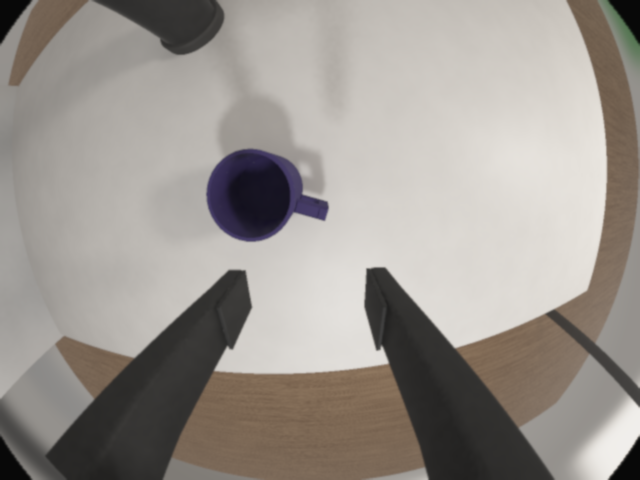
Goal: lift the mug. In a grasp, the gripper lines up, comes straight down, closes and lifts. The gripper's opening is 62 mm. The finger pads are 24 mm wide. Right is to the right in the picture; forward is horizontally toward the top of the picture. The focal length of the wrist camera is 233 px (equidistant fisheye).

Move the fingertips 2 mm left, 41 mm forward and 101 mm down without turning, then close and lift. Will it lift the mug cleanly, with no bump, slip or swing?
Yes
